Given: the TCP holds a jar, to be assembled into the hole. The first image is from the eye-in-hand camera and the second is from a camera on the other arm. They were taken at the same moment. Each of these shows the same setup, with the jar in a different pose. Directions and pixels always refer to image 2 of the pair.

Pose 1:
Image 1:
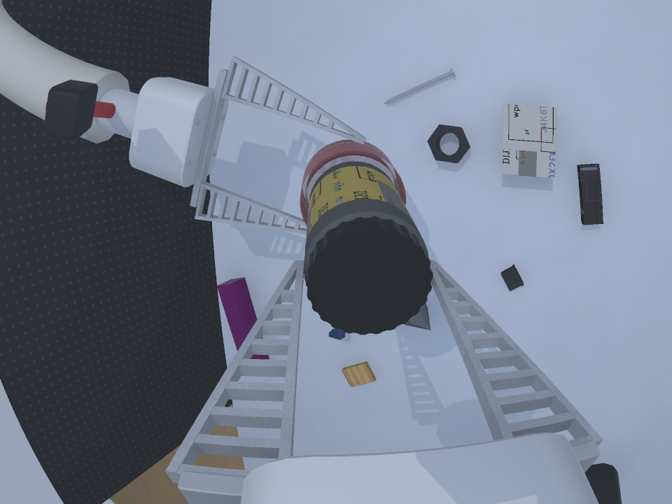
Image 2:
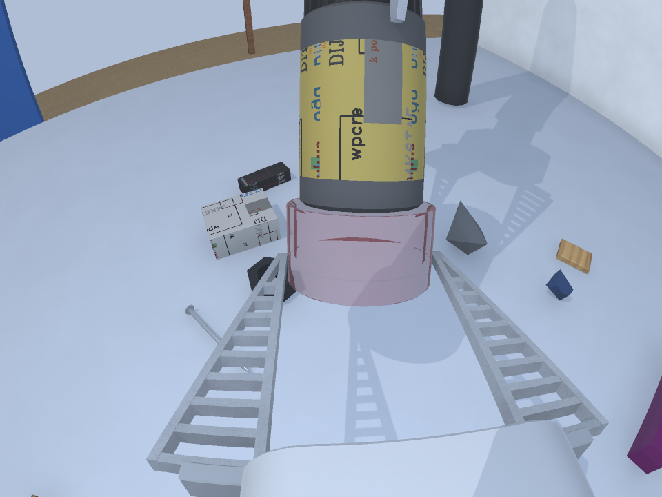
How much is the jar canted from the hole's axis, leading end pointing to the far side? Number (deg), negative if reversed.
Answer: 0.0

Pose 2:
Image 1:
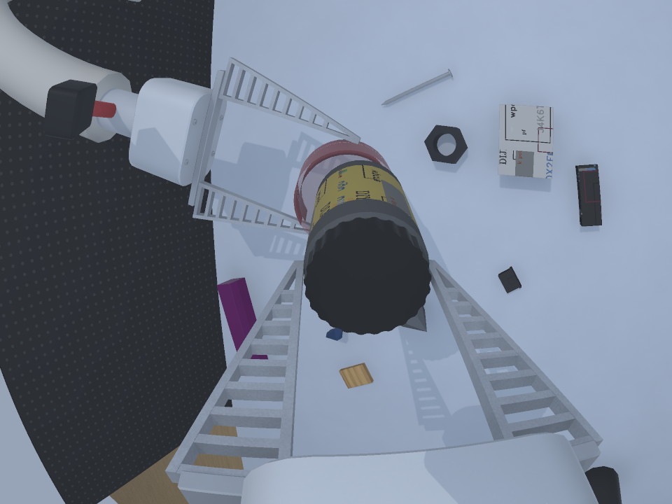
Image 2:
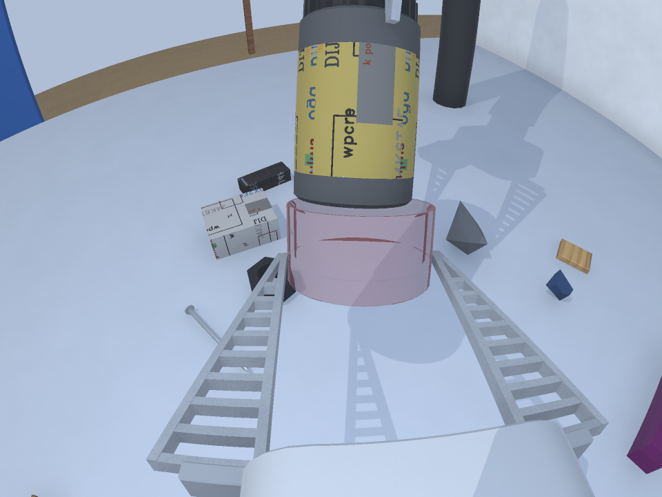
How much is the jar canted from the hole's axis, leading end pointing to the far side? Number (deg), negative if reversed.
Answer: 1.1

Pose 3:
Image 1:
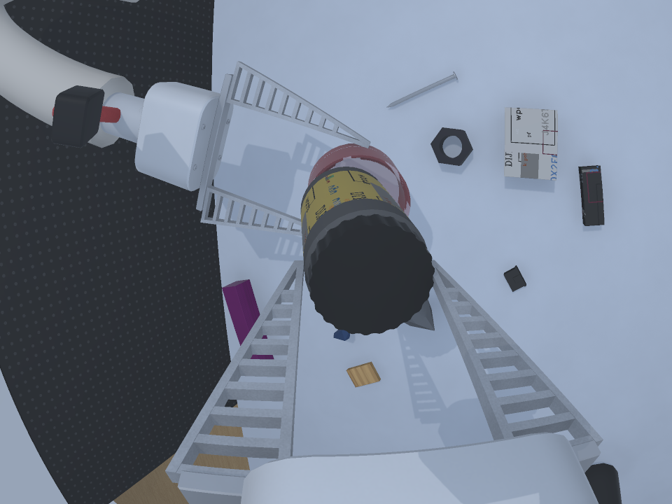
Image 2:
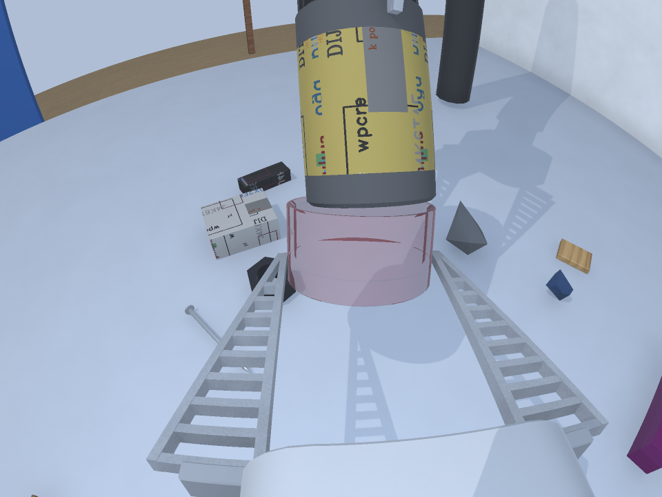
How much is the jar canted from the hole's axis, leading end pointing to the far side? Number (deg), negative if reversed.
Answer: -2.5
